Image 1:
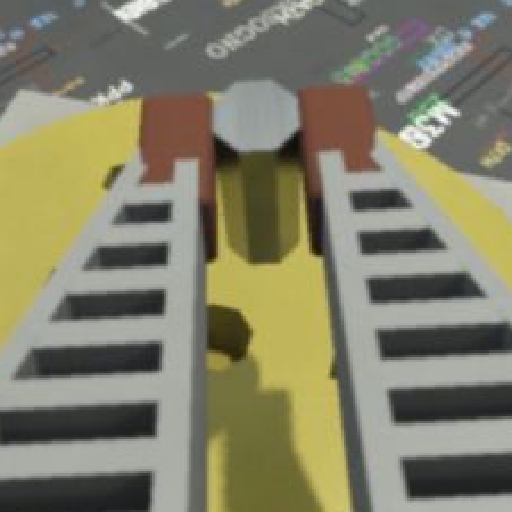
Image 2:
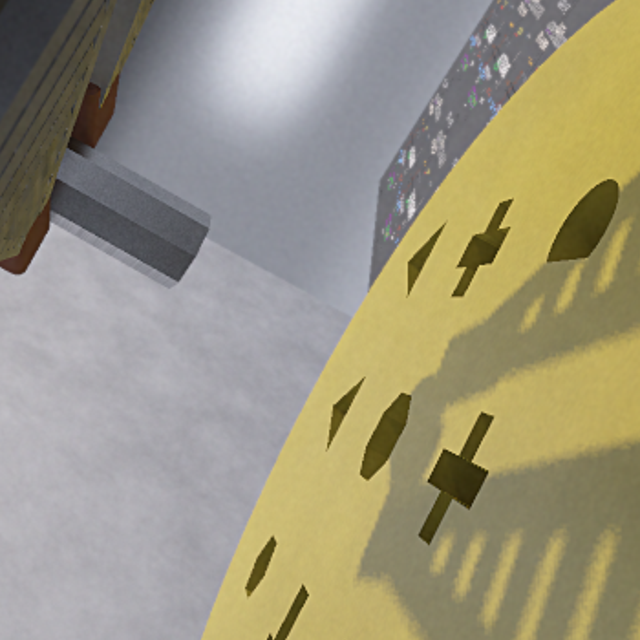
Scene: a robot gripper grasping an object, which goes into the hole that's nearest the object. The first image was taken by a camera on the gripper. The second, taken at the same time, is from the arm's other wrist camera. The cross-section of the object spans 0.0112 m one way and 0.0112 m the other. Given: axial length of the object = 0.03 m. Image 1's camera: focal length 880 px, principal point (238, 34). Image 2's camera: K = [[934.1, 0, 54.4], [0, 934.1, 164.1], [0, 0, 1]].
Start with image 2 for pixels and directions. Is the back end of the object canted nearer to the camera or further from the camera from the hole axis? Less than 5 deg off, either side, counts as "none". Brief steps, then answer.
If it were straight, the object would be seen about 90° from end-on
It's seen about 80° from end-on
Its back end leans 90 - 80 = 10° nearer to the camera, so its tip points further from the camera
So: nearer

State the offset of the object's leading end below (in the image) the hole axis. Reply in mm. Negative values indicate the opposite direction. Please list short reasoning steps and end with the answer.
Tip at (190, 252), hole at (385, 435)
Gap along the axis ≈ 34.9 mm
Pushed straight in, it lands at (418, 377)
Its miss has a component of 67.5 px toward the top of the picture
Scale that way ≈ 7.35 px/mm
Offset = 67.5 / 7.35 = 9.2 mm
So: -9.2
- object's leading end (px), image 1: (263, 231)
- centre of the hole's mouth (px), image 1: (215, 335)
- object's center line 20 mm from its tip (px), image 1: (258, 158)
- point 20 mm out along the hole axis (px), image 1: (212, 269)
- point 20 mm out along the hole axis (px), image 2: (253, 361)
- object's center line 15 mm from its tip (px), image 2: (98, 200)
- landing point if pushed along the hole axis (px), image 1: (262, 354)

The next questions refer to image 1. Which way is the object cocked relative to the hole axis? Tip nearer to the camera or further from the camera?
further

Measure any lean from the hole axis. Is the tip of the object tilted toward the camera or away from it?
away
